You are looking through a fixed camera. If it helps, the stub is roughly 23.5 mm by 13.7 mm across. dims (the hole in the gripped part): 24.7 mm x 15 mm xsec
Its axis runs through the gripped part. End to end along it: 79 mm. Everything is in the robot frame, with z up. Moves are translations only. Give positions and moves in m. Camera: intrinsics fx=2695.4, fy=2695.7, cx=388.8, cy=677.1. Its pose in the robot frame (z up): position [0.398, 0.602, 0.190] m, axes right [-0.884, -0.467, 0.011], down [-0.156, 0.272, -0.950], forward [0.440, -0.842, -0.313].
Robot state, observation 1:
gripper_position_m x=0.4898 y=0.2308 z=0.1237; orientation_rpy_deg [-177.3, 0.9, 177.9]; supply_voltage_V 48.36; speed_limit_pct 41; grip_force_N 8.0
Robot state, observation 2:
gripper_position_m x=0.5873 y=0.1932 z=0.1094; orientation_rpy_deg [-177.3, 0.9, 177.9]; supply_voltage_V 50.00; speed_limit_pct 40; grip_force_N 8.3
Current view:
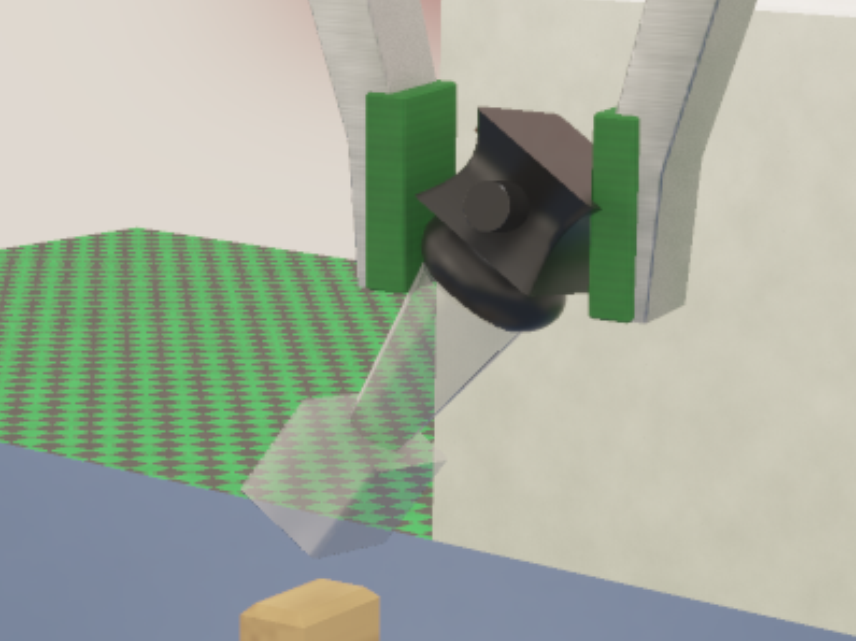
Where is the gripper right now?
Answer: x=0.5873 y=0.1932 z=0.1094

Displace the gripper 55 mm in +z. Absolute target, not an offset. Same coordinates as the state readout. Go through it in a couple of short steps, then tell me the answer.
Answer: Now at x=0.5873 y=0.1932 z=0.1094
Move by x=0.0000 y=0.0000 z=0.0550
x: 0.5873 + 0.0000 = 0.5873
y: 0.1932 + 0.0000 = 0.1932
z: 0.1094 + 0.0550 = 0.1644
Final answer: x=0.5873 y=0.1932 z=0.1644

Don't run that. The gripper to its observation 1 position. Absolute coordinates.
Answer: x=0.4898 y=0.2308 z=0.1237
